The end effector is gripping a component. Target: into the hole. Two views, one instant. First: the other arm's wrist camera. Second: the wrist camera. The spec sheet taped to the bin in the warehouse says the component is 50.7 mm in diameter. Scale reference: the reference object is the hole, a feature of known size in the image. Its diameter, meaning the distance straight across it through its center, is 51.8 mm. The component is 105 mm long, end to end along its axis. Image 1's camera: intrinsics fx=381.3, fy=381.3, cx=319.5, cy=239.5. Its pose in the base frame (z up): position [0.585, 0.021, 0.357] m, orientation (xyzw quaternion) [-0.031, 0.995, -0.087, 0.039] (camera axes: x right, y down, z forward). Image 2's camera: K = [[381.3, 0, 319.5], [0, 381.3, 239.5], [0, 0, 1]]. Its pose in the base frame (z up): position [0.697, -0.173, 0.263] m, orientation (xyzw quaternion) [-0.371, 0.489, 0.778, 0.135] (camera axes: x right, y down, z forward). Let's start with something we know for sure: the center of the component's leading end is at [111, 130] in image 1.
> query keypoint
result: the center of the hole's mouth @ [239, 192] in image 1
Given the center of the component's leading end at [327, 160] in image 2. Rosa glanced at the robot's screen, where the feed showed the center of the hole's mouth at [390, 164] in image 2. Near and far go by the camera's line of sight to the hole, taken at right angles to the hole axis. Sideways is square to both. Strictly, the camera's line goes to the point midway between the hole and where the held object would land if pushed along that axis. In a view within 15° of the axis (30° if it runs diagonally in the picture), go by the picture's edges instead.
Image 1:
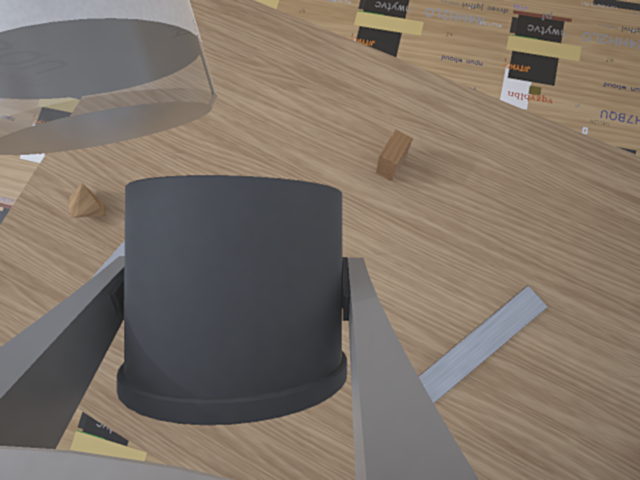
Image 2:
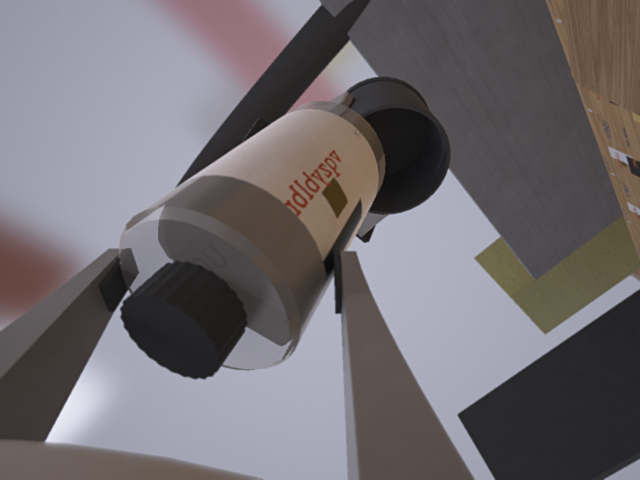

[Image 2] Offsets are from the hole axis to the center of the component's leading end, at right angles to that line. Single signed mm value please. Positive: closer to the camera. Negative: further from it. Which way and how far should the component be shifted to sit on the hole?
-13.8
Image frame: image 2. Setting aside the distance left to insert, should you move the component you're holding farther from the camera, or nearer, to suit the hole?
Farther
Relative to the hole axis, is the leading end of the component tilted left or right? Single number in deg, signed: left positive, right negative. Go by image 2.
-19.2
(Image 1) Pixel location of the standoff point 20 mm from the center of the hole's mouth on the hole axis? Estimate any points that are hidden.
[240, 117]
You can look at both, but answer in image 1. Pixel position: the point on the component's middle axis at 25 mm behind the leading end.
[69, 13]
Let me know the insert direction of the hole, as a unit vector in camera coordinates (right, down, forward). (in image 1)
[0.00, 1.00, 0.00]
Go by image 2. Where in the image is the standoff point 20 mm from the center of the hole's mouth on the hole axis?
[397, 183]
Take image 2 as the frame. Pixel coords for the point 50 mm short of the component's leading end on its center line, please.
[277, 217]
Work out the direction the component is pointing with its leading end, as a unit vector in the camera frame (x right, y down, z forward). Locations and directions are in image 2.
[0.35, -0.53, 0.77]
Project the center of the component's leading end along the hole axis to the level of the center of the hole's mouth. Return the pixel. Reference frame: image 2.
[327, 150]
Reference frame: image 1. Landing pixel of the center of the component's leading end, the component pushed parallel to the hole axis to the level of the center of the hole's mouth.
[111, 183]
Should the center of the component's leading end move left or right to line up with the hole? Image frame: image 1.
Right
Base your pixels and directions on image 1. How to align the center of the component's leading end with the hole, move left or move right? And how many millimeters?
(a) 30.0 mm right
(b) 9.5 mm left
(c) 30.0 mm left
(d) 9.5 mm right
a
